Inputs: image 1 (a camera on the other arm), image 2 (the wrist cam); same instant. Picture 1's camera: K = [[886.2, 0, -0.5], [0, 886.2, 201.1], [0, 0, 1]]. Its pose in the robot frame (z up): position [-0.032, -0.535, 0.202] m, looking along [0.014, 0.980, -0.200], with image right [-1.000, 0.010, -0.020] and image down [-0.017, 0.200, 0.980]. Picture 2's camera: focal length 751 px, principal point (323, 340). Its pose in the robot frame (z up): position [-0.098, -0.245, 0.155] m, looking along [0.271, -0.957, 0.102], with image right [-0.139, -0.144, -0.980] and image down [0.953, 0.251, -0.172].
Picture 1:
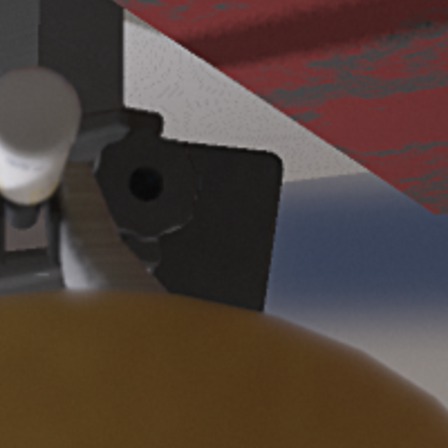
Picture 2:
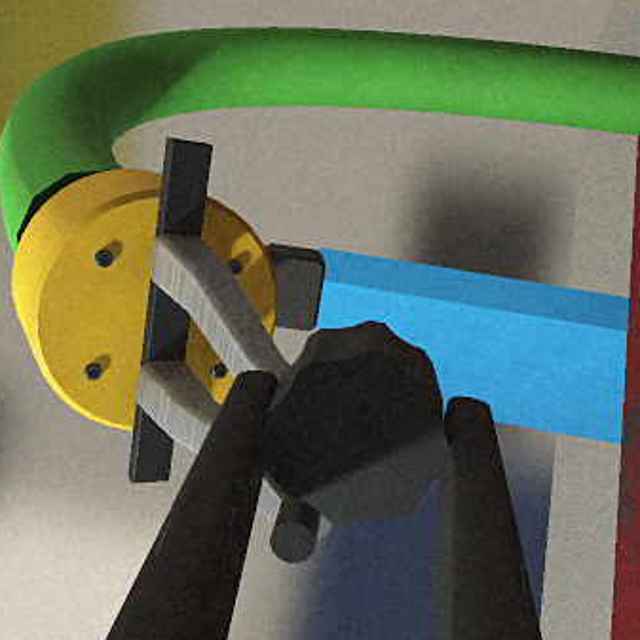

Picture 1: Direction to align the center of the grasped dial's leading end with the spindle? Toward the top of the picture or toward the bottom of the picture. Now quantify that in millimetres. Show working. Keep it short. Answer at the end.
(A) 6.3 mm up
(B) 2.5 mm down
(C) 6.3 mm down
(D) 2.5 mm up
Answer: Leading end at (146, 183), spindle at (22, 212)
Gap along the axis ≈ 0.8 mm
Pushed straight on, it lands at (146, 183)
Its miss has a component of 29.2 px toward the top of the picture
Scale that way ≈ 4.66 px/mm
Offset = 29.2 / 4.66 = 6.3 mm
Final answer: C

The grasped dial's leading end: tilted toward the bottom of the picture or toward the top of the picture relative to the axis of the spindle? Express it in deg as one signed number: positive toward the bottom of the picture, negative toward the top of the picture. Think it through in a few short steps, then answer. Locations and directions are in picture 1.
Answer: Leading end at (146, 183)
10 mm back along its center line: (139, 189)
If it were straight, that would be at (139, 190)
The difference has a component of 1.2 px toward the top of the picture
At about 4.4 px/mm, that's 1.2 / 4.4 = 0.3 mm
Its tail end leans asin(0.3 / 10) = 2° that way, so its leading end points toward the bottom of the picture
Final answer: 2

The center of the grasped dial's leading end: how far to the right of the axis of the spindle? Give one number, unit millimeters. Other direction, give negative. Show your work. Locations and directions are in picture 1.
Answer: Leading end at (146, 183), spindle at (22, 212)
Gap along the axis ≈ 0.8 mm
Pushed straight on, it lands at (146, 183)
Its miss has a component of 124.9 px to the right
Scale that way ≈ 4.71 px/mm
Offset = 124.9 / 4.71 = 26.5 mm
Final answer: 26.5
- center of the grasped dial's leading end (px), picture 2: (359, 397)
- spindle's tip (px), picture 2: (292, 543)
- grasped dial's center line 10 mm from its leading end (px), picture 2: (358, 421)
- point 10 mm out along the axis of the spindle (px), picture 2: (283, 578)
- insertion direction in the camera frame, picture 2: [0.09, -0.26, 0.96]
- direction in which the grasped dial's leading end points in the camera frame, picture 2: [0.06, -0.26, 0.96]
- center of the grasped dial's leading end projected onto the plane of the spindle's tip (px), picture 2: (359, 395)
